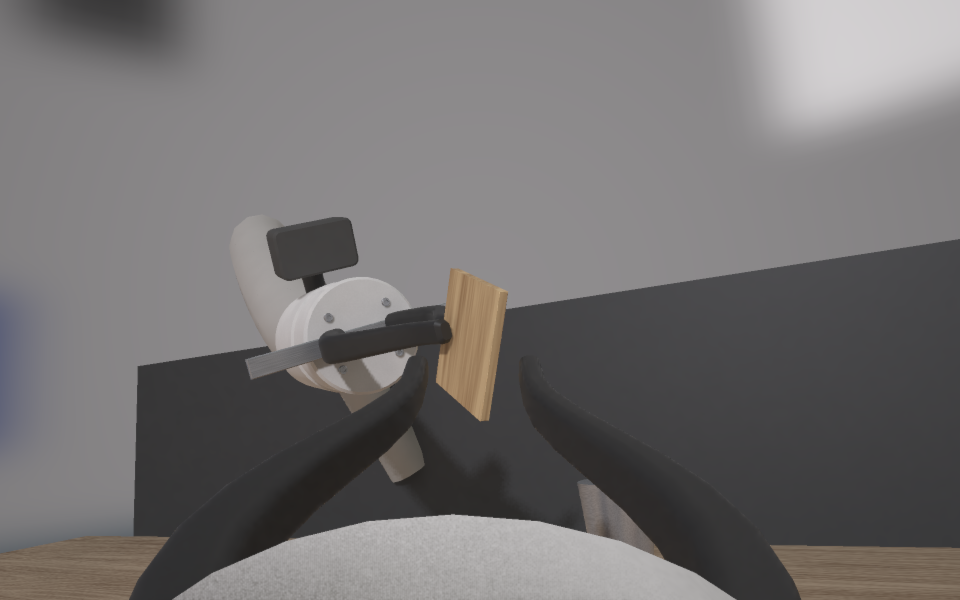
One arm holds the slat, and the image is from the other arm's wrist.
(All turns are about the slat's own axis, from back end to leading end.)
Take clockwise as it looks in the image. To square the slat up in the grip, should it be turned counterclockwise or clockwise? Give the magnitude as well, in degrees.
16° counterclockwise
